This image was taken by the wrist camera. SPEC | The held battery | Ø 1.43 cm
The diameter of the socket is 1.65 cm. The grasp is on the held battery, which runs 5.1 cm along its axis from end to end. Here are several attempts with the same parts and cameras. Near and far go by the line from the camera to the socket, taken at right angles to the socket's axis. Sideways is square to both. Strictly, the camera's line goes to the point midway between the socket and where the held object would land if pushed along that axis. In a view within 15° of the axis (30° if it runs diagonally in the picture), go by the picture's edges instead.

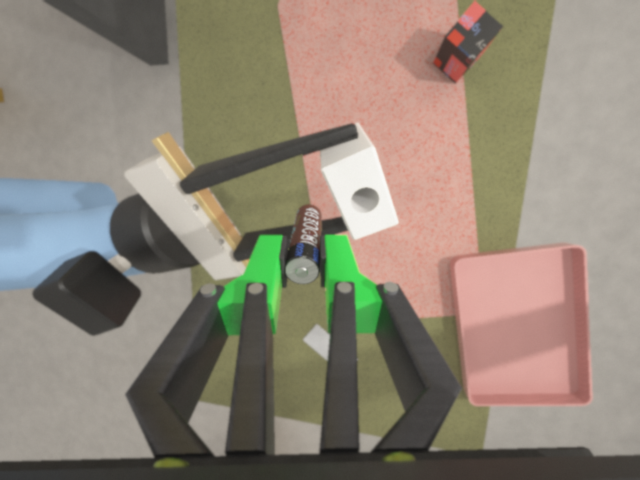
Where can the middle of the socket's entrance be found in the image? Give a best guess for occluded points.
(364, 200)

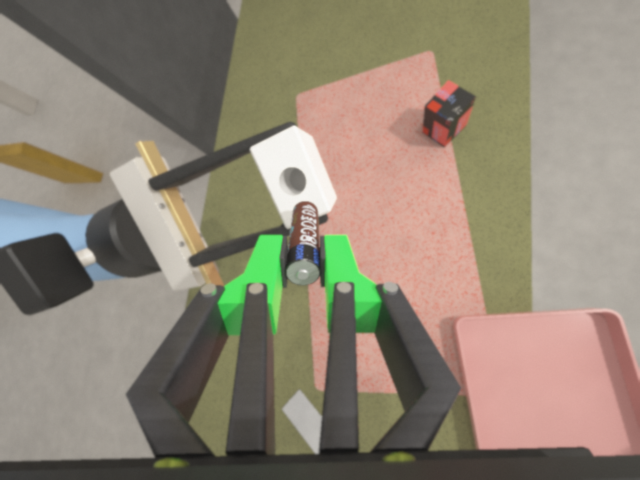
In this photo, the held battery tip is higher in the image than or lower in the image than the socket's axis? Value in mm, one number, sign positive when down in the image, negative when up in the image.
16
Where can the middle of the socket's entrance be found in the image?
(292, 181)

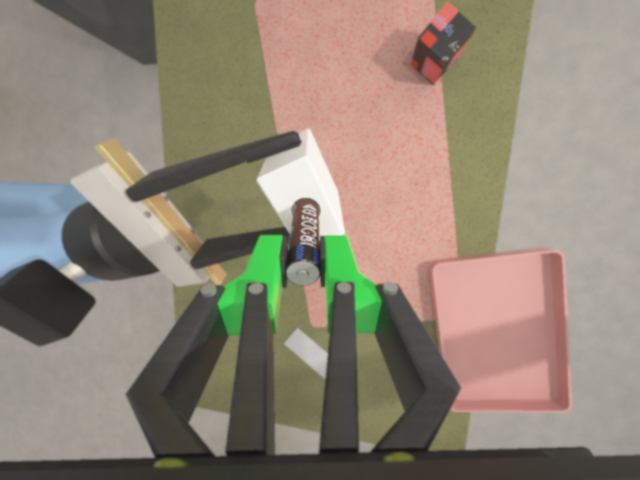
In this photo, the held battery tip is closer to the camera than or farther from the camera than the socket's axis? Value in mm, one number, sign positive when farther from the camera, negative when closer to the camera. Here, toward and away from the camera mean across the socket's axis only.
0
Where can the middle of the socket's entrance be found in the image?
(306, 210)

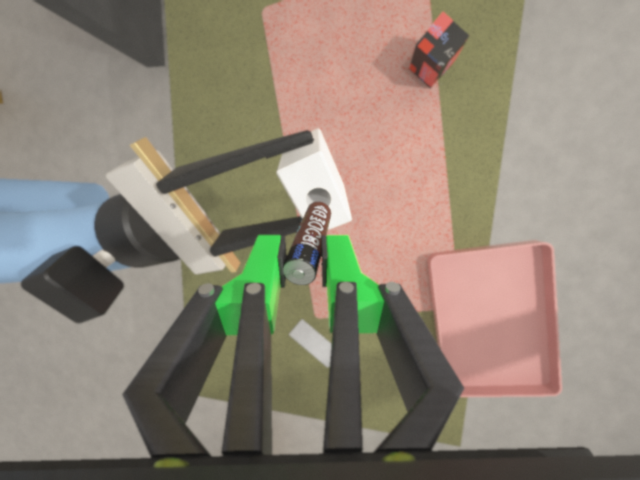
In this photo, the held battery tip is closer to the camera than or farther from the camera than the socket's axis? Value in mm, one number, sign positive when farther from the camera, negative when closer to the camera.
-4
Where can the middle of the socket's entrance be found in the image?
(318, 199)

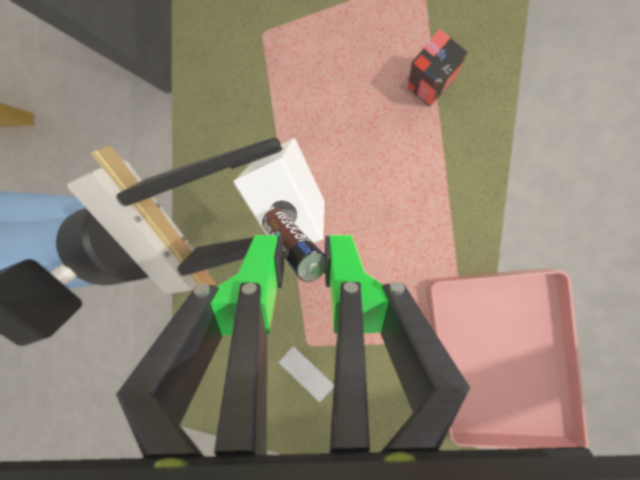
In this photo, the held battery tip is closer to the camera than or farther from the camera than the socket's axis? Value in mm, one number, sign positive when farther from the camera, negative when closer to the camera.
4
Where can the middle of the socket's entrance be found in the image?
(283, 213)

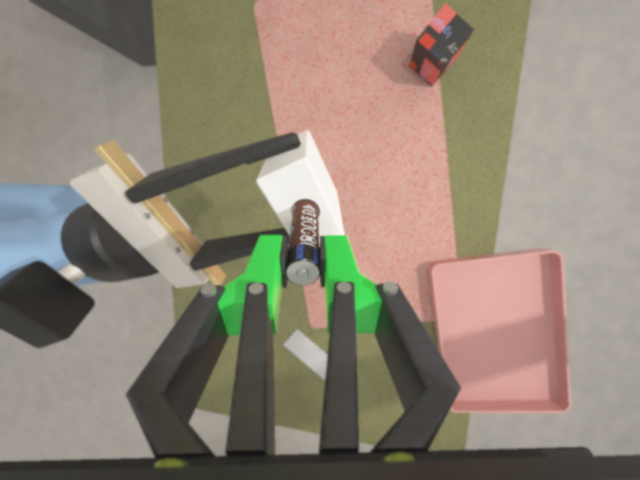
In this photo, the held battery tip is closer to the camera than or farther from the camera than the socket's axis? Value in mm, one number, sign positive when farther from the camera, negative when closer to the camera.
0
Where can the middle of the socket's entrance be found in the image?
(305, 211)

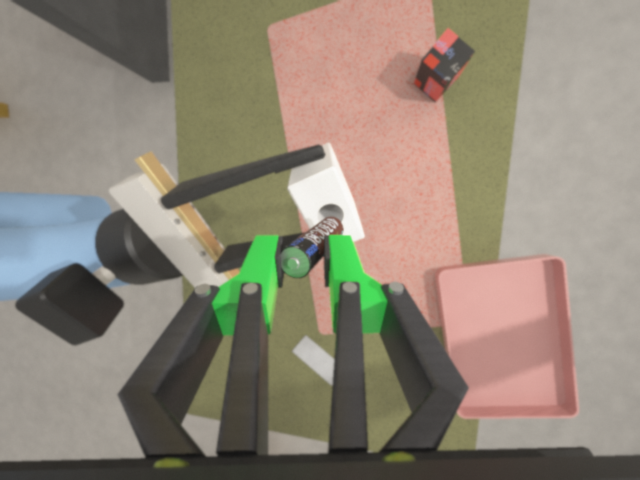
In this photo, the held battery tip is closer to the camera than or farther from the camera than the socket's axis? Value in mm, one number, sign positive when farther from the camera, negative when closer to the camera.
1
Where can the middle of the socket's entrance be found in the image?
(330, 215)

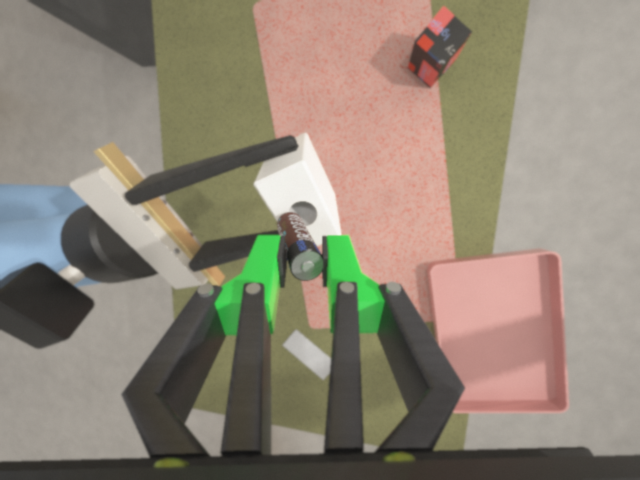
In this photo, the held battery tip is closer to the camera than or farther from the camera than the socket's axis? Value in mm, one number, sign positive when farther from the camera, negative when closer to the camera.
6
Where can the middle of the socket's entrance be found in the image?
(302, 214)
